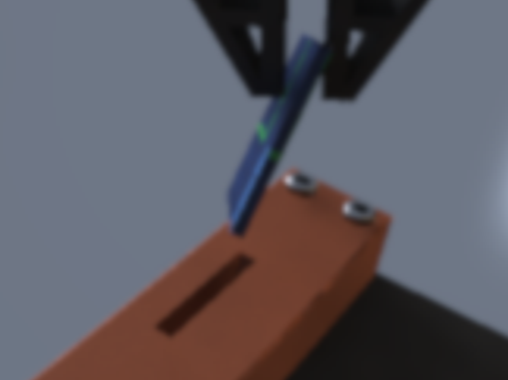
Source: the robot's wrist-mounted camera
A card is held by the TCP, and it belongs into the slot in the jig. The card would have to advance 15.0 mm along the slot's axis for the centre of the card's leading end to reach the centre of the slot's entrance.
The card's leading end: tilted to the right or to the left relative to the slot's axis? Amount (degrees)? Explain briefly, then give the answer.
Leading end at [234, 214]
30 mm back along its center line: [311, 51]
If it were straight, that would be at [259, 57]
The difference has a component of 53.5 px to the right
At about 6.42 px/mm, that's 53.5 / 6.42 = 8.3 mm
Its rear end leans asin(8.3 / 30) = 16° that way, so its leading end points to the left
Answer: Left, 16 degrees
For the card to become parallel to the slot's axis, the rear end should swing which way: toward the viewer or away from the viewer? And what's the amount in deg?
Toward, 24 degrees
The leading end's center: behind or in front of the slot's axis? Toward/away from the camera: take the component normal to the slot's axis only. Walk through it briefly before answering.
Leading end at [234, 214], slot at [207, 292]
Gap along the axis ≈ 15.0 mm
Pushed straight in, it lands at [224, 278]
Its miss has a component of 16.2 px away from the viewer
Scale that way ≈ 3.91 px/mm
Offset = 16.2 / 3.91 = 4.1 mm
Answer: Behind
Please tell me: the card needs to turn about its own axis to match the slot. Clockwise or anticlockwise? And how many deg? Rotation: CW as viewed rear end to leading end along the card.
Clockwise, 30 degrees
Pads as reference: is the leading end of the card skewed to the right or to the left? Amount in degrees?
Left, 23 degrees
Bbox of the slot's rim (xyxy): [153, 251, 256, 338]
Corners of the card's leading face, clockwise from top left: [226, 193], [237, 197], [242, 239], [230, 233]
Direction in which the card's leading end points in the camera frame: [-0.43, 0.90, 0.05]
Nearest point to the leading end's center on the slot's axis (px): [216, 227]
